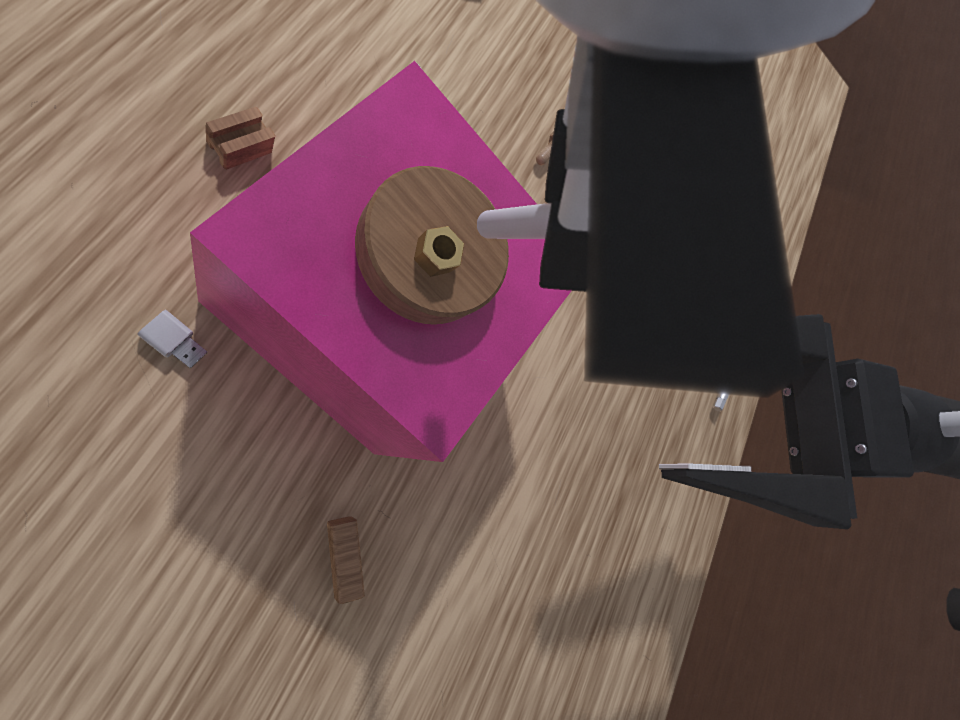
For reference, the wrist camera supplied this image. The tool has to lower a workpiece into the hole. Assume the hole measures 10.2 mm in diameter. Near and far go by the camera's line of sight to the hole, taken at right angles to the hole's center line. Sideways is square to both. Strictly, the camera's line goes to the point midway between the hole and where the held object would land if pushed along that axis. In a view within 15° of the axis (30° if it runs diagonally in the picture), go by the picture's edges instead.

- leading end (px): (489, 224)
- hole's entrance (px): (444, 247)
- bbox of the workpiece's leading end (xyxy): [476, 210, 501, 238]
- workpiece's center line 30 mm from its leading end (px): (529, 222)
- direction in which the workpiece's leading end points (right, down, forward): [-0.38, -0.22, 0.90]
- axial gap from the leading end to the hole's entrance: 30.0 mm
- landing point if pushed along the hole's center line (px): (453, 251)
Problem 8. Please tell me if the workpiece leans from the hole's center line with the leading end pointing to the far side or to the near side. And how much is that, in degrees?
far side, 17°
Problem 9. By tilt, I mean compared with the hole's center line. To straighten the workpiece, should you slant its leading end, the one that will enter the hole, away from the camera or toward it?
toward
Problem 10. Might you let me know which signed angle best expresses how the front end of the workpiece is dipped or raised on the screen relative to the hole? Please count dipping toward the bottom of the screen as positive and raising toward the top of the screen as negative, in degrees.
-12°
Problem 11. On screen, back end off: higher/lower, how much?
Lower, 12°
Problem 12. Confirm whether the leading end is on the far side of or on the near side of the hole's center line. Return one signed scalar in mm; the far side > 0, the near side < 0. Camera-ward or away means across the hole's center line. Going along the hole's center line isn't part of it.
2.2
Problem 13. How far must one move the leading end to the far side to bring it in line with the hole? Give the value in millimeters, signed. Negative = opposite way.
-2.2
